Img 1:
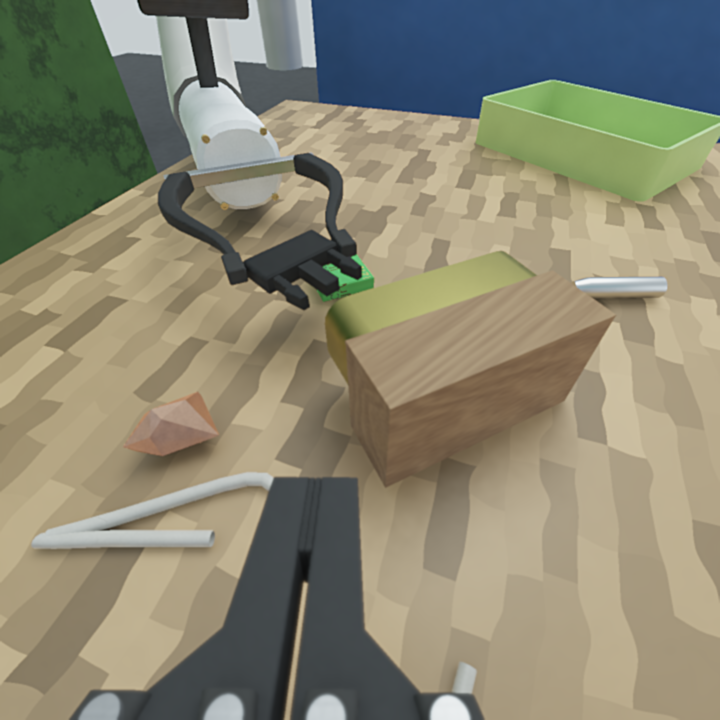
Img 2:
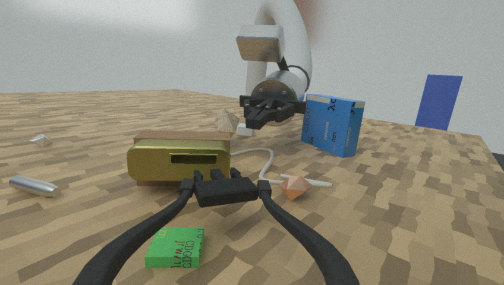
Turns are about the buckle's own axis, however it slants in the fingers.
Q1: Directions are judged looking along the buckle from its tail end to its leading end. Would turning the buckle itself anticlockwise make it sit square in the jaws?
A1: Yes
